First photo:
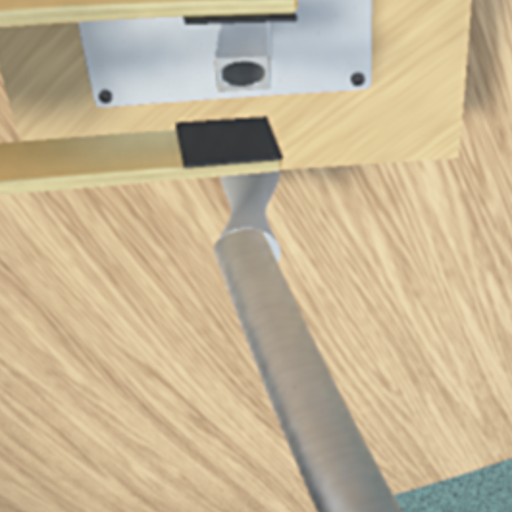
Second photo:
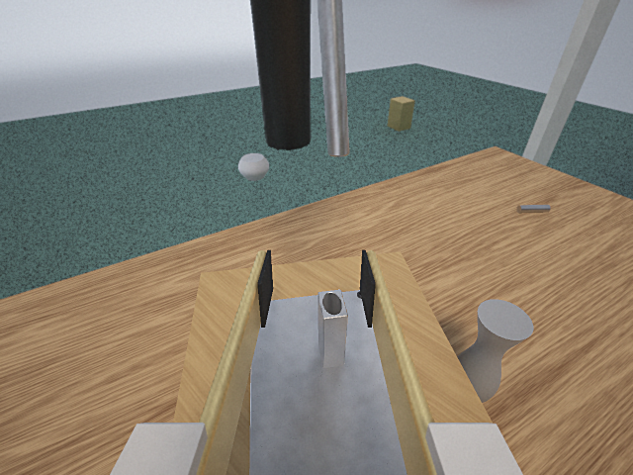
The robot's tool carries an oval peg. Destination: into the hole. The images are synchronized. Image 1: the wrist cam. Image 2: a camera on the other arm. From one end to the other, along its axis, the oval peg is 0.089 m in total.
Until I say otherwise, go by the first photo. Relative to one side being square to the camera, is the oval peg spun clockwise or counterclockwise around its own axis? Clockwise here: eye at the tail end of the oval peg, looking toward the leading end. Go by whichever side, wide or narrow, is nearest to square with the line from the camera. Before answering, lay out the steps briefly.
Across its leading end, its midline runs from [214, 247] to [262, 235]
Square to the camera, that would run from [215, 251] to [261, 232]
So it's rolled about 10° clockwise
Answer: Clockwise
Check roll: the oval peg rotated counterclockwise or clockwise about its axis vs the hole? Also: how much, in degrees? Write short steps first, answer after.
Across its leading end, its midline runs from [214, 247] to [262, 235]
Matched to the hole, that would run from [214, 247] to [262, 235]
So it's rolled about 0°
Answer: 0°
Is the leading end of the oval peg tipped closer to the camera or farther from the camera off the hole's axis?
Farther
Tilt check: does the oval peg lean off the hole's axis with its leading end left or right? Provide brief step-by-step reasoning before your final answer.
Leading end at [238, 241]
50 mm back along its center line: [310, 409]
If it were straight, that would be at [234, 428]
The difference has a component of 75.2 px right
At about 5.64 px/mm, that's 75.2 / 5.64 = 13.3 mm
Its tail end leans asin(13.3 / 50) = 15° that way, so its leading end points left
Answer: Left
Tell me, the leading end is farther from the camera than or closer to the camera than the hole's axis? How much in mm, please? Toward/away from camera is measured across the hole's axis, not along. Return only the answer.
Farther, 0.8 mm
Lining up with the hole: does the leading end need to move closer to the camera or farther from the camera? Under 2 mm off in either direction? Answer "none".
none
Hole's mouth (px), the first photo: [242, 74]
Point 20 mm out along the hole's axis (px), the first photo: [239, 107]
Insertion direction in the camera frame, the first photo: [-0.15, -0.57, 0.81]
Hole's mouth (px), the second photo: [332, 303]
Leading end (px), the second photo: [338, 154]
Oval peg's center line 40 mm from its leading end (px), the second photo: [330, 22]
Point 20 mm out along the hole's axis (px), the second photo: [333, 273]
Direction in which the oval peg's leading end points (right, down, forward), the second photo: [0.09, 0.92, 0.38]
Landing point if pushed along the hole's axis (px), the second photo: [333, 300]
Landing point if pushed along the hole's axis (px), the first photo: [248, 76]
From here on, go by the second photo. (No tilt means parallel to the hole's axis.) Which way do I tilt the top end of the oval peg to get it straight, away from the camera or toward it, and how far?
Toward the camera, 15 degrees
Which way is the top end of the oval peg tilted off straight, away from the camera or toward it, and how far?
Away from the camera, 15 degrees
